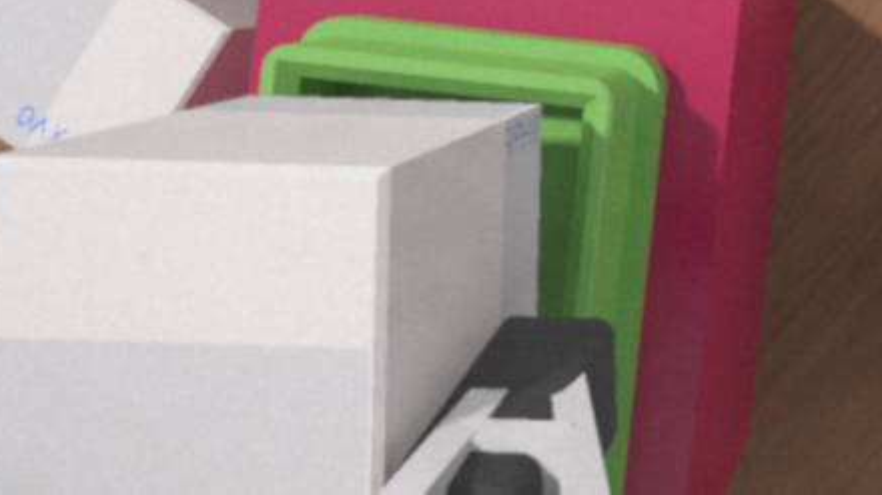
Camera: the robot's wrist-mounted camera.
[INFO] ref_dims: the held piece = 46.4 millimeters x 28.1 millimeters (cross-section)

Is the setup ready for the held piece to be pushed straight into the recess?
Not yet. Twist the held piece 5° clockwise, as seen from its rear end. Then slide it straight in.
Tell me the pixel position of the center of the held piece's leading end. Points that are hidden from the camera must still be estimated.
[392, 337]
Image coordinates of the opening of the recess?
[410, 328]
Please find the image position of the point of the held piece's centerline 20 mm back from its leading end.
[286, 415]
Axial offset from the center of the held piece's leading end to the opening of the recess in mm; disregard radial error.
4 mm
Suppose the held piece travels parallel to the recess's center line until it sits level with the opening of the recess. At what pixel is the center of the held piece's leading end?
[410, 325]
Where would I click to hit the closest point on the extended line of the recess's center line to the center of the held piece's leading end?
[393, 340]
